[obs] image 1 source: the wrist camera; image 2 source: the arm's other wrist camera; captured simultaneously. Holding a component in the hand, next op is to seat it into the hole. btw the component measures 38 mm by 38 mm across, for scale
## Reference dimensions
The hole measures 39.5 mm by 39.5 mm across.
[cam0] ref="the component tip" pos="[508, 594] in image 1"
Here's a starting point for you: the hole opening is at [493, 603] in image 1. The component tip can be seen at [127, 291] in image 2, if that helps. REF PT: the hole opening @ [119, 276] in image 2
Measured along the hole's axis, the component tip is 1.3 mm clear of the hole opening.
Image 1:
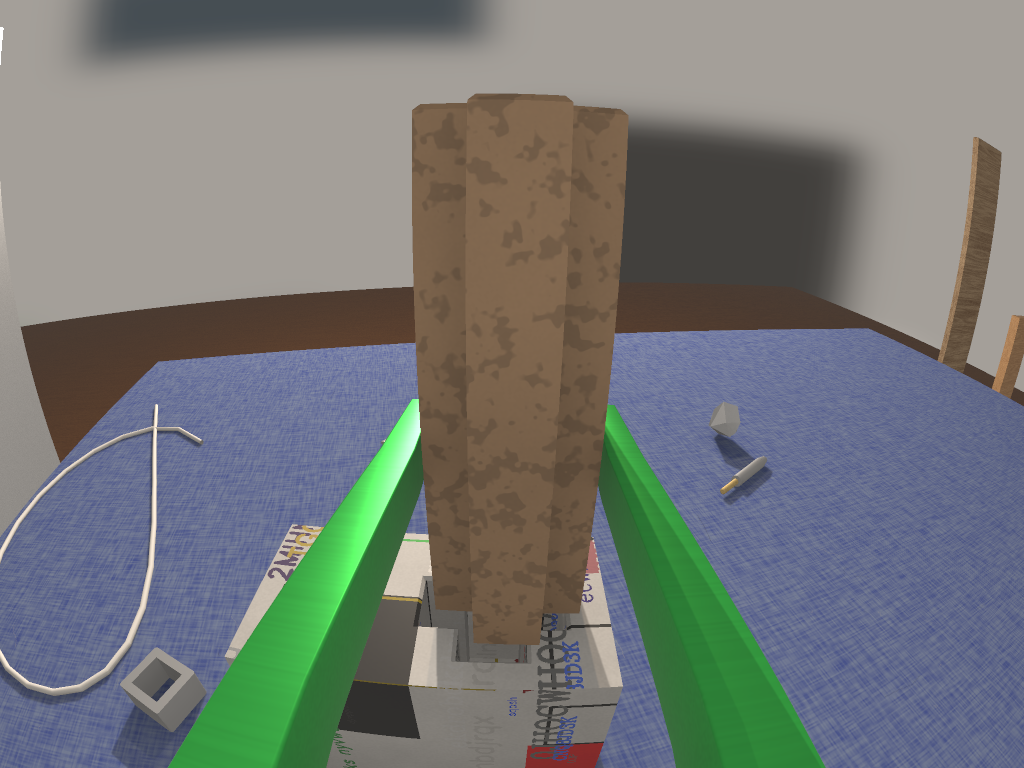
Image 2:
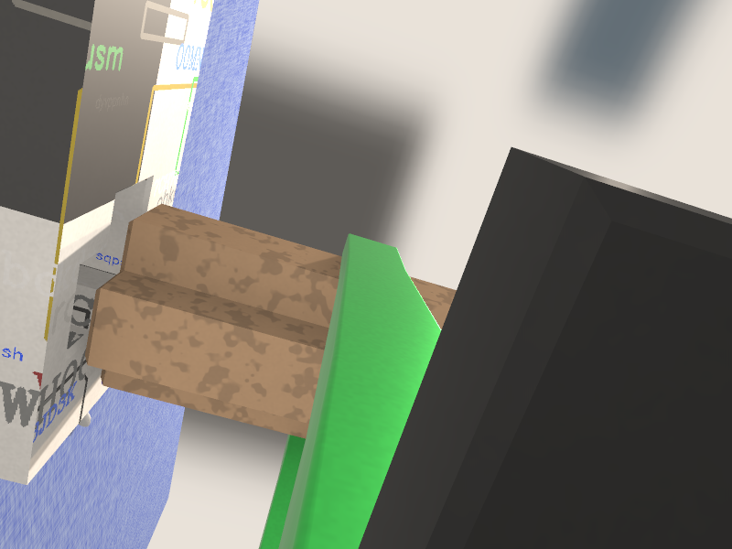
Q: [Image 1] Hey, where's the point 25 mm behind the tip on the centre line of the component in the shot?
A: [509, 525]

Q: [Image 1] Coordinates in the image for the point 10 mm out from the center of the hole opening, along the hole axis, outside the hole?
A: [493, 578]

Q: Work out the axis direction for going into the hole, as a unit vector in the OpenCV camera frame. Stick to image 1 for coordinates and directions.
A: [-0.03, 0.92, 0.39]

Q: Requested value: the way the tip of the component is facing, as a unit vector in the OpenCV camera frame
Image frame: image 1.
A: [-0.02, 0.92, 0.39]

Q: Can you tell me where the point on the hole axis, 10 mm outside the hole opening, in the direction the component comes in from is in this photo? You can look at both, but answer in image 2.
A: [166, 289]

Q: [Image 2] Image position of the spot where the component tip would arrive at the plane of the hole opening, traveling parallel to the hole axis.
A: [121, 289]

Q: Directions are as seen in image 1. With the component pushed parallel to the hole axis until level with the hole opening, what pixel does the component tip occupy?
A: [507, 597]

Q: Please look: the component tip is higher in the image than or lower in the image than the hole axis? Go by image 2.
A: lower

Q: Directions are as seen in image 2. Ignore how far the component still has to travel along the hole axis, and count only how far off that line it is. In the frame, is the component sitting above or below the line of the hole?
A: Below

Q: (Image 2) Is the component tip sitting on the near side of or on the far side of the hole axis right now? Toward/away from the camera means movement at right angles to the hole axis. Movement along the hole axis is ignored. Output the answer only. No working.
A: far side

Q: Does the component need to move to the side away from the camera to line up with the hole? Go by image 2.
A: No

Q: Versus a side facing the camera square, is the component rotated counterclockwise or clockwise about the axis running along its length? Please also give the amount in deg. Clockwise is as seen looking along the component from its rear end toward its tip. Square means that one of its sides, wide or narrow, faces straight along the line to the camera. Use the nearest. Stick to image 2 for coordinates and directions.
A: 25° counterclockwise

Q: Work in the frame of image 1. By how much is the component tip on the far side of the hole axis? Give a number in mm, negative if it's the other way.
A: +2.4

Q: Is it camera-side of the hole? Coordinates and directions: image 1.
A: No.

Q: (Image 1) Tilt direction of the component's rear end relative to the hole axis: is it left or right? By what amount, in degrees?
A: 0°
